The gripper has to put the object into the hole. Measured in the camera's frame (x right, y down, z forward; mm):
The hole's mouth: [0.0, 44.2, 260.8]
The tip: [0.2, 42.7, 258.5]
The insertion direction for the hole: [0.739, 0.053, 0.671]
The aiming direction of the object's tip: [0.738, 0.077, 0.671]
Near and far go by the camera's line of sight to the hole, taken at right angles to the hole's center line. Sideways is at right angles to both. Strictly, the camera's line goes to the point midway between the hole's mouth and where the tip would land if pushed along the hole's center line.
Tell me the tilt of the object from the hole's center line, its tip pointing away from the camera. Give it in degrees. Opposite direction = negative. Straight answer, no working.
0

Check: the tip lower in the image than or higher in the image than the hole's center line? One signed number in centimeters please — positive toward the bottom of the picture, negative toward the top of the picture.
-0.1

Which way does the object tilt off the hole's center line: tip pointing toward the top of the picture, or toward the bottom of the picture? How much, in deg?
Down, 1°

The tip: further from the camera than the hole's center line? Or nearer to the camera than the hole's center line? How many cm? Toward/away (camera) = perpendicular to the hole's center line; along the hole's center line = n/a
Nearer, 0.2 cm
